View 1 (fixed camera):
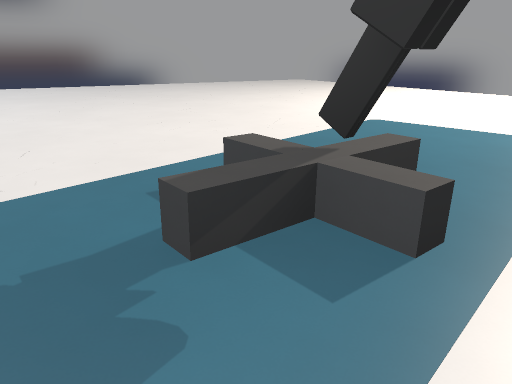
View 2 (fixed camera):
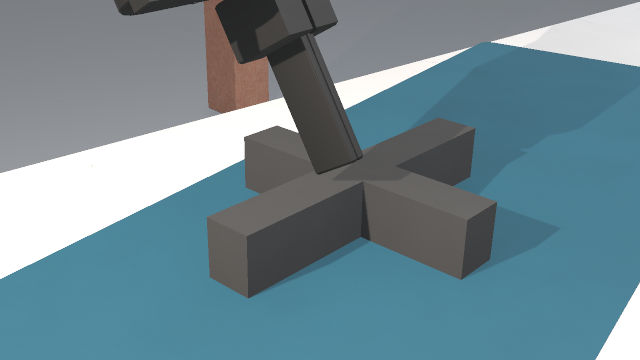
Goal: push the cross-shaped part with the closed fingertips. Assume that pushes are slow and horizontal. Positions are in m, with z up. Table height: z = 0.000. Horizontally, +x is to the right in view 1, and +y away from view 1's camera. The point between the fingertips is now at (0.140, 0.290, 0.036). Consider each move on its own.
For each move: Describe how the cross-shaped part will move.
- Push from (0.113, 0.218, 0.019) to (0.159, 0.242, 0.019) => It slides, and turns counterclockwise by about 15° (seen from above).
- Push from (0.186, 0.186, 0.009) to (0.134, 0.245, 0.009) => It slides, and turns clockwise by about 5° (seen from above).
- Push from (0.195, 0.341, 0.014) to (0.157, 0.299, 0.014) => It slides along with almost no turn.
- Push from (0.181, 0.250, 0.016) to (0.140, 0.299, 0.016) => It slides, and turns counterclockwise by about 25° (seen from above).
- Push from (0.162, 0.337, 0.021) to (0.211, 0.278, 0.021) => It slides, and turns clockwise by about 35° (seen from above).
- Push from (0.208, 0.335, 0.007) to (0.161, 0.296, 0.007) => It slides along with almost no turn.
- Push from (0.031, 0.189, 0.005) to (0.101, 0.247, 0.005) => It slides along with almost no turn.
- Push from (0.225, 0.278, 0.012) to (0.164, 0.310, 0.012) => It slides, and turns counterclockwise by about 20° (seen from above).
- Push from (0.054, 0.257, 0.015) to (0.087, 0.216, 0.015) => It slides, and turns counterclockwise by about 25° (seen from above).
